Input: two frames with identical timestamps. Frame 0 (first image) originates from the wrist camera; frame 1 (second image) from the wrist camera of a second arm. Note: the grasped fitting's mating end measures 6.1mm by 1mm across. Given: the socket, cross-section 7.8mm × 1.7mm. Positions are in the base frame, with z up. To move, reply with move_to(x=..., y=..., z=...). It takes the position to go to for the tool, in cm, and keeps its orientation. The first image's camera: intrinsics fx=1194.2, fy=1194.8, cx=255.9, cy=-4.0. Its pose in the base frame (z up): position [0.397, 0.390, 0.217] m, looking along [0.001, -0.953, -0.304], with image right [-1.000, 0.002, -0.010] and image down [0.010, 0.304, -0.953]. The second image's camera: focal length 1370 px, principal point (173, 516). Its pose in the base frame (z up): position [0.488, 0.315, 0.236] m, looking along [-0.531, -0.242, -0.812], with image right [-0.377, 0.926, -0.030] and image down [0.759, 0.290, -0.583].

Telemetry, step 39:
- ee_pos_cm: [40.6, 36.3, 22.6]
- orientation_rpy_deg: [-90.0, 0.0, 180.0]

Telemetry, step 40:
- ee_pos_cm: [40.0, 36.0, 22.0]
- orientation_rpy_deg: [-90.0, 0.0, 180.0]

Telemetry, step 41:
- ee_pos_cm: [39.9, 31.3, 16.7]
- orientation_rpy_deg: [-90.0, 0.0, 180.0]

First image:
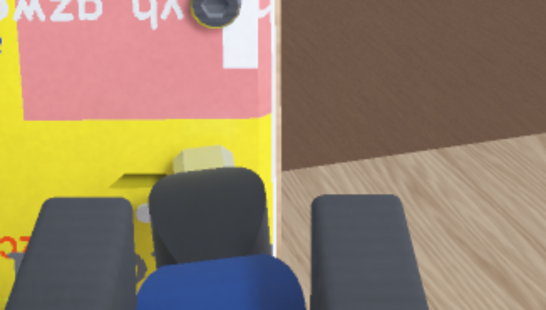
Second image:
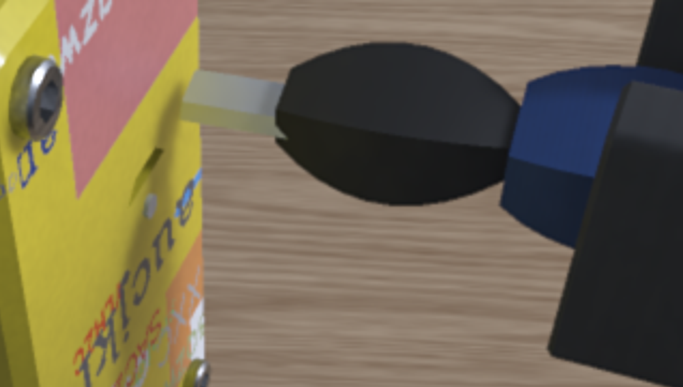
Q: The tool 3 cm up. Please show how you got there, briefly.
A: Now at [39.9, 31.3, 16.7]
Move by [0.0, 0.0, 3.0]
x: 39.9 + 0.0 = 39.9
y: 31.3 + 0.0 = 31.3
z: 16.7 + 3.0 = 19.7
Answer: move_to(x=39.9, y=31.3, z=19.7)
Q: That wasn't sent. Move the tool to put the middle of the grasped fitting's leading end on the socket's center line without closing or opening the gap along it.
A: move_to(x=40.5, y=31.3, z=16.3)
